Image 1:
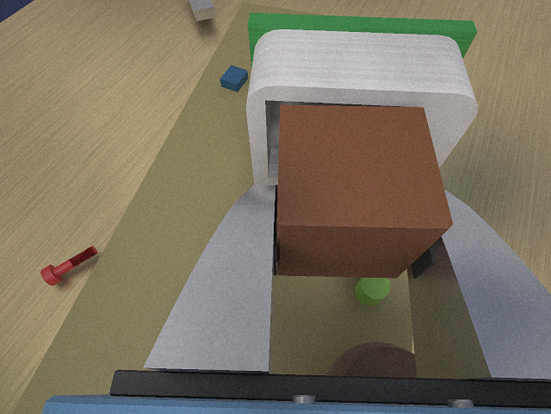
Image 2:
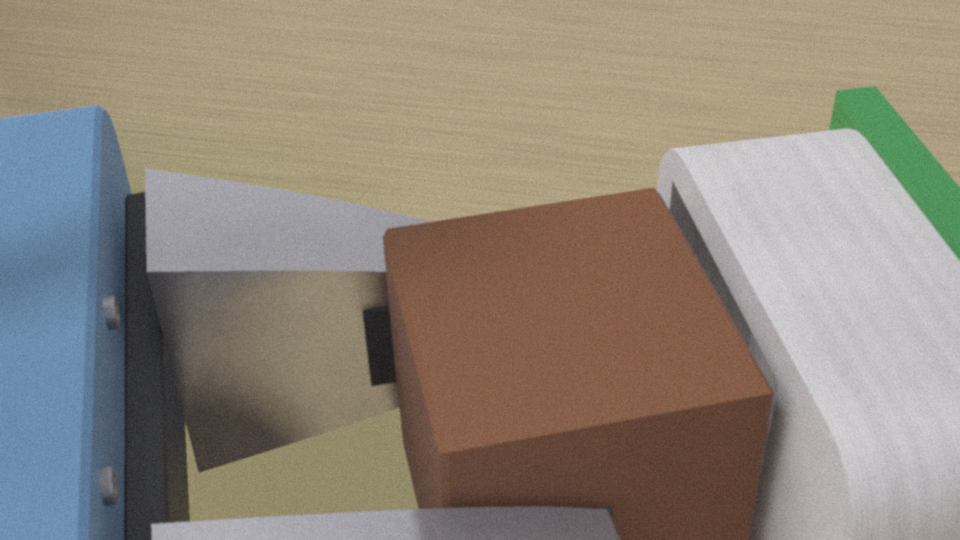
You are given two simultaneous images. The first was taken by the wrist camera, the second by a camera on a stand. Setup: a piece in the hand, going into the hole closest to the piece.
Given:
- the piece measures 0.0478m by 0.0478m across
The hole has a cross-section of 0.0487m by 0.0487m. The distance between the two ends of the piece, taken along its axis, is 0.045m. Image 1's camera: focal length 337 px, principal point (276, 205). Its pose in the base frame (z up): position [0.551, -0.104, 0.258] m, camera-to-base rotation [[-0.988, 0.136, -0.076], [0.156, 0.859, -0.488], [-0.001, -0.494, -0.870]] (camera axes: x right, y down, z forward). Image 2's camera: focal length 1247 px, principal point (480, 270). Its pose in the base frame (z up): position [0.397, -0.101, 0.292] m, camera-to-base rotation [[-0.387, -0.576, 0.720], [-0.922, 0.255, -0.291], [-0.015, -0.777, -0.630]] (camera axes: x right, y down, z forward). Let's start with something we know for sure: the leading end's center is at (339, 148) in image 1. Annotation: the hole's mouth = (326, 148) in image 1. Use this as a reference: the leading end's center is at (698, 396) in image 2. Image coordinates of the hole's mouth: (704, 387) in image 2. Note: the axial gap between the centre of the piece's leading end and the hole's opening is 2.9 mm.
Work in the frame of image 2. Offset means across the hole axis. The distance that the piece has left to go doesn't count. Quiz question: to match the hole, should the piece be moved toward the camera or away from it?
Away from it
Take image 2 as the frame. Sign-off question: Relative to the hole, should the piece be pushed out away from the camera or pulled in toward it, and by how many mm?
Out away from the camera, 5.9 mm
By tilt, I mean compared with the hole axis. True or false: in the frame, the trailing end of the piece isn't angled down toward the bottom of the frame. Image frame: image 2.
False
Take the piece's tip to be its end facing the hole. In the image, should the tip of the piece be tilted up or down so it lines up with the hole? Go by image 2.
down
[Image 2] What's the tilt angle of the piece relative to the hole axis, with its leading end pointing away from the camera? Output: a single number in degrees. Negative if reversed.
1.0
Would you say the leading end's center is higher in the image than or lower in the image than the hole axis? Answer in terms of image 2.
Lower
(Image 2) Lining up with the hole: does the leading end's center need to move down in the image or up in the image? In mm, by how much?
Up, 1.2 mm
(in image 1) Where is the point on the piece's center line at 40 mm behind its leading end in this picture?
(347, 242)
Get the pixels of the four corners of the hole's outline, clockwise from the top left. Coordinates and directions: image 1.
(265, 100), (405, 106), (371, 183), (268, 178)
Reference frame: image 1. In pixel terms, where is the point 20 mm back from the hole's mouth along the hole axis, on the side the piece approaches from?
(326, 189)
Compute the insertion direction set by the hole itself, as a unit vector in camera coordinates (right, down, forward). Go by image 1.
[0.06, -0.87, 0.49]
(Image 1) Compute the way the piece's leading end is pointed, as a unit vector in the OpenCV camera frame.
[0.02, -0.88, 0.48]
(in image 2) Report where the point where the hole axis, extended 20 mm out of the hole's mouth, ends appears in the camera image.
(584, 404)
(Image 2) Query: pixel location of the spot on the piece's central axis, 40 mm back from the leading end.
(449, 441)
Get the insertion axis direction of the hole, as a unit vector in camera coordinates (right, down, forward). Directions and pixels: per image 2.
[0.98, -0.12, 0.13]
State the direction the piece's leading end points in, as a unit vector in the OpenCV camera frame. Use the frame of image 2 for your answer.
[0.98, -0.16, 0.15]
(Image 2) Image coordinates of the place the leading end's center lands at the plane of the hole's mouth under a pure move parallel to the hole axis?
(716, 393)
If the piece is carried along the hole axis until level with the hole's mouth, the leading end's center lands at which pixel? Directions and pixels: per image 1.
(339, 143)
